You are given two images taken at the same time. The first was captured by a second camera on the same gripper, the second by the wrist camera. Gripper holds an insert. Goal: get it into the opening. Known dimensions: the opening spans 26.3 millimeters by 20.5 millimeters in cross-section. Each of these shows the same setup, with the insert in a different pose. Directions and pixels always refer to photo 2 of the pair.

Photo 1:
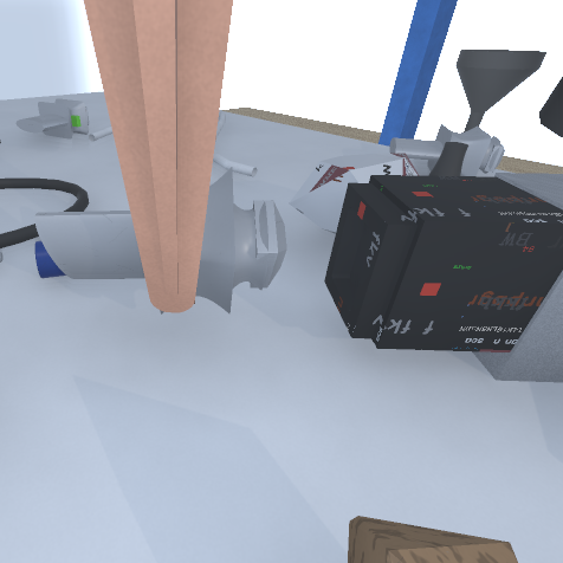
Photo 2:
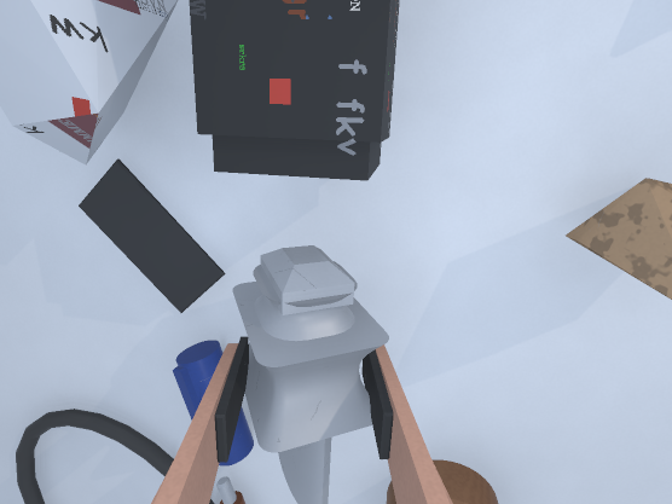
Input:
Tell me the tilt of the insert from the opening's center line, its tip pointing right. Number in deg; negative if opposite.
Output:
0

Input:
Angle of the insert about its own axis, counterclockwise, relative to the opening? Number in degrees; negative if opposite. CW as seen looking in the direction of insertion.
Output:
-32

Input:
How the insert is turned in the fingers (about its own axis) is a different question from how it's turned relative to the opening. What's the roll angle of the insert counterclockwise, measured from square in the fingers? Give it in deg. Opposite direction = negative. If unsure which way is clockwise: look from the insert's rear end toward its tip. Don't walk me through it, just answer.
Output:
-19

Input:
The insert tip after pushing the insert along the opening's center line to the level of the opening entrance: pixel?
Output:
(305, 168)

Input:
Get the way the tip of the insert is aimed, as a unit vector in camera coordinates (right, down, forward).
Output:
[0.04, -0.94, -0.34]

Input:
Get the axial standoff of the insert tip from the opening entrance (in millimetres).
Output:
20.7

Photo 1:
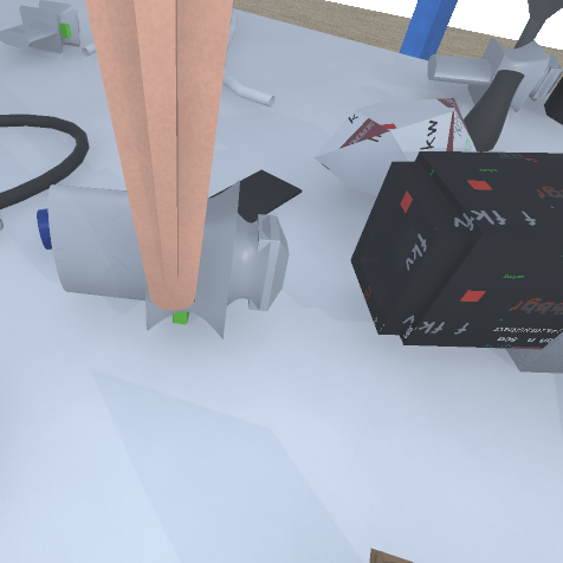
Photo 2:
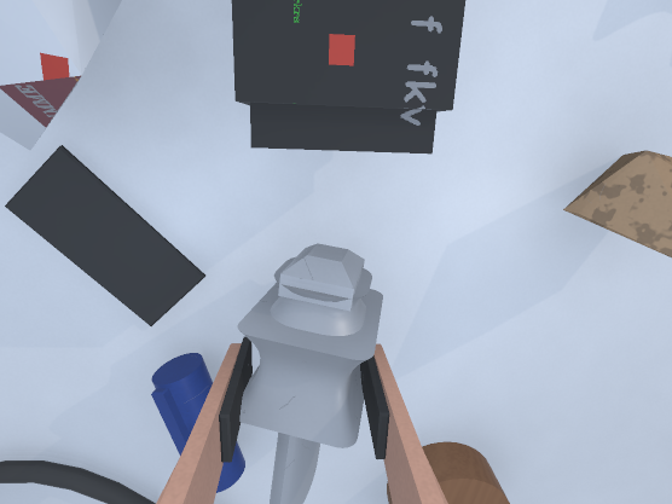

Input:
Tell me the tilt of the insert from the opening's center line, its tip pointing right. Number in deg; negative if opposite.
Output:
6

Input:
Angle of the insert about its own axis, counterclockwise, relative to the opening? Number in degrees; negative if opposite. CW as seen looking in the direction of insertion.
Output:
14

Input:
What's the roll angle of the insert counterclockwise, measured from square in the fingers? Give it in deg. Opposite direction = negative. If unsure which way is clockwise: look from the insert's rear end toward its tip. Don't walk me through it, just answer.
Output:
14

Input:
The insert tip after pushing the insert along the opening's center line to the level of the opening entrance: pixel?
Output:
(332, 144)

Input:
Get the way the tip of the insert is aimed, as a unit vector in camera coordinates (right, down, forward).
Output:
[0.14, -0.95, -0.28]

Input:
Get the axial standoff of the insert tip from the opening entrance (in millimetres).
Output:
26.3

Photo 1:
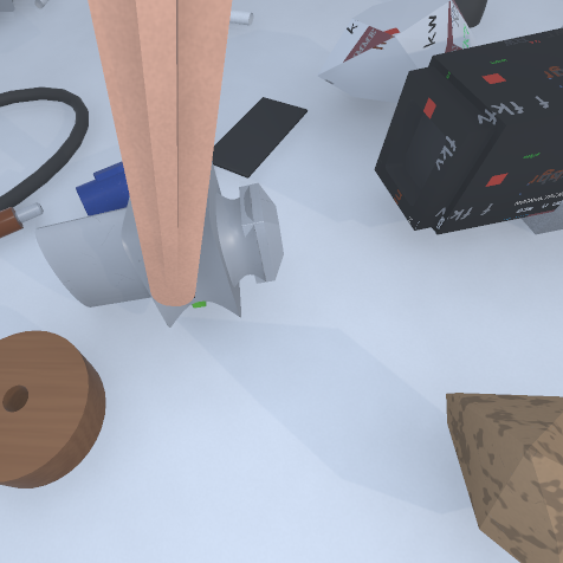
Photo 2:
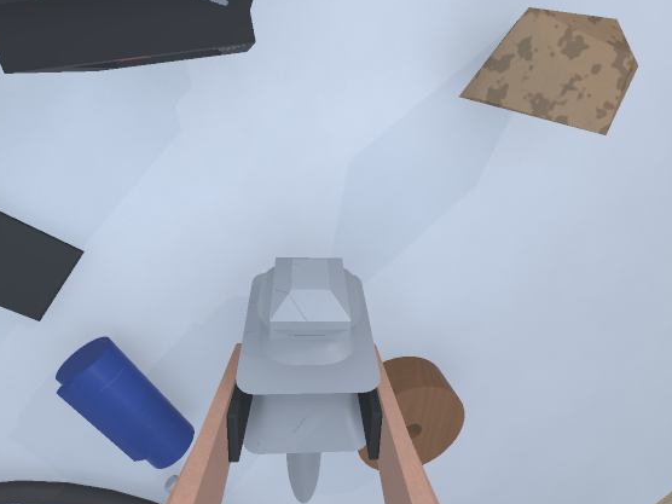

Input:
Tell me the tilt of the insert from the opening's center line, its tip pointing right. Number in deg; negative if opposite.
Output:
8

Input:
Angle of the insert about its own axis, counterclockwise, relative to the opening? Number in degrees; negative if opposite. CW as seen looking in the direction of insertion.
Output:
10

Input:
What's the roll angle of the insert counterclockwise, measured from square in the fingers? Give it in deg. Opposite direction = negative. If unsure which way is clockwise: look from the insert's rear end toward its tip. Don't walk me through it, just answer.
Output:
-1

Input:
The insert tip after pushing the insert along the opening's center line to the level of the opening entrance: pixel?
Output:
(271, 45)

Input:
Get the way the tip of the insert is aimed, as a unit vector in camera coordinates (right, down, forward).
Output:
[0.07, -0.83, -0.55]

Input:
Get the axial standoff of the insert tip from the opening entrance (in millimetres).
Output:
47.0

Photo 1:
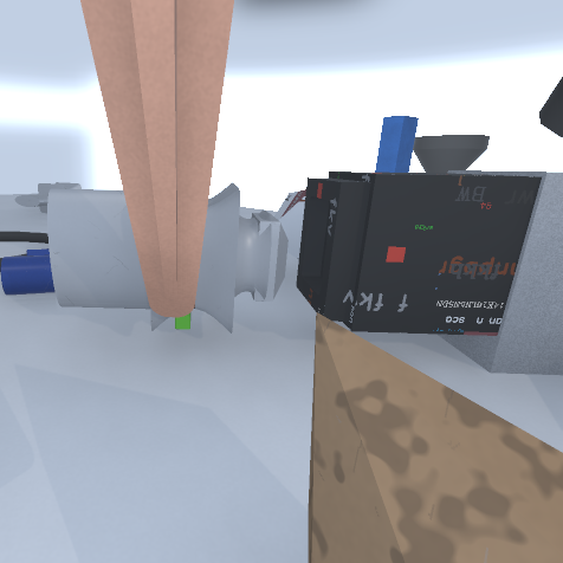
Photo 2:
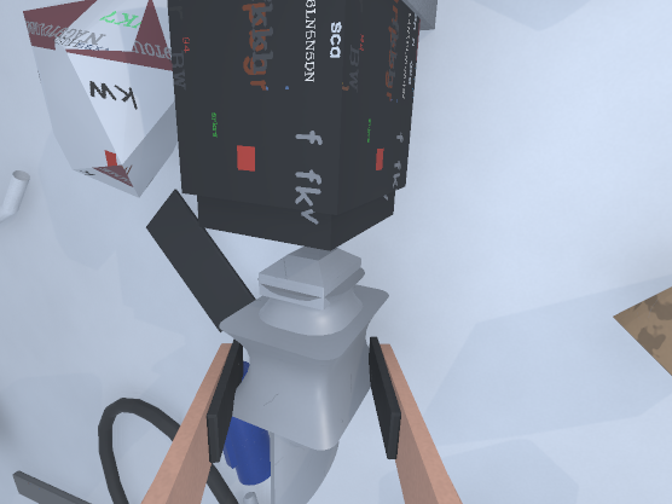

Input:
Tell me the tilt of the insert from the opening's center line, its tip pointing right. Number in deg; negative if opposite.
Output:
0

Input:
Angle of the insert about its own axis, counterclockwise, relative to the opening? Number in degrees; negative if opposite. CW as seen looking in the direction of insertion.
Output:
-1

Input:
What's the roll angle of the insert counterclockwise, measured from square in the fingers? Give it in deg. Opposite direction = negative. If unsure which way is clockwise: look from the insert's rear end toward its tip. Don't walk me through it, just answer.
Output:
28

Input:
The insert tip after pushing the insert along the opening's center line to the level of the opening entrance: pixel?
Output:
(314, 216)

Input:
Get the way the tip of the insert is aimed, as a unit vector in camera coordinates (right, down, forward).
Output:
[0.04, -0.96, -0.29]

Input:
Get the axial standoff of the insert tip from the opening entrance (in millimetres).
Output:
8.8
